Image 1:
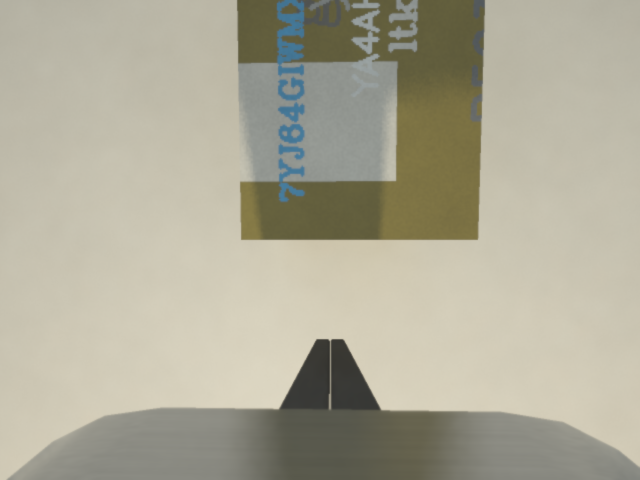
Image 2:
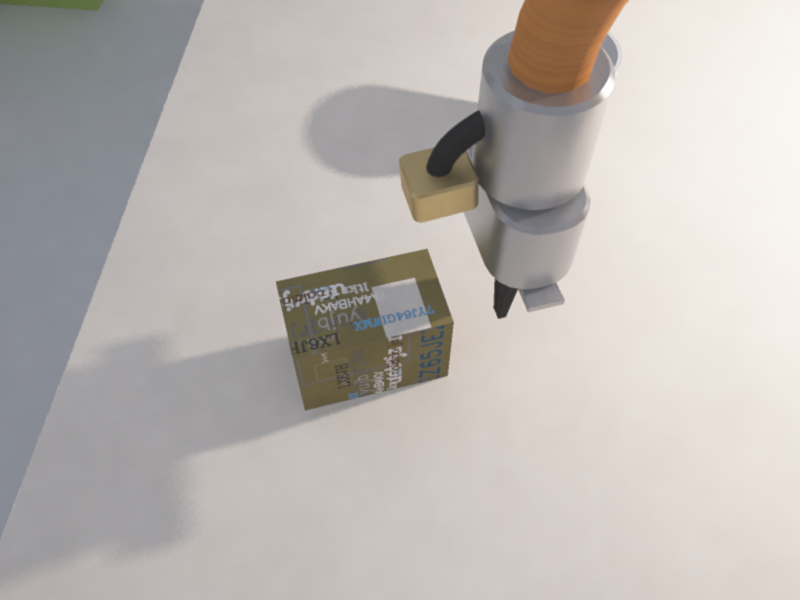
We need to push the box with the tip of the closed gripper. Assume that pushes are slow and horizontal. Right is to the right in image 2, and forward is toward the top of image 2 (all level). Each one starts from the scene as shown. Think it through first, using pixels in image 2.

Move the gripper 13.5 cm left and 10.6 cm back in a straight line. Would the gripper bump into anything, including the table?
Path of the gripper's tip: (499, 312) to (304, 449)
Height above the table: 3.3 cm to 3.3 cm
After 4.3 cm, a finger hits the box at (446, 302).
Answer: Yes.

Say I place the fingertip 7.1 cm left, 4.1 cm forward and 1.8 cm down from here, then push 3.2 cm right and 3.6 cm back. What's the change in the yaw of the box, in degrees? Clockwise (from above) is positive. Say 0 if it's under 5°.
Center of mass: (365, 330)
Path: (402, 279) to (444, 319)
Looking along the push, its line passes 5.9 cm left of the center of mass.
Pushing on the left turns it clockwise.
Answer: 26

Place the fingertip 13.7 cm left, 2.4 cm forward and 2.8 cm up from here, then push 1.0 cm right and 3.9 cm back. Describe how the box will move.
Center of mass: (365, 330)
Path: (309, 263) to (321, 309)
Looking along the push, its line passes 2.7 cm right of the center of mass.
Pushing on the right turns it counterclockwise.
Answer: It slides, and turns counterclockwise by about 20° (seen from above).
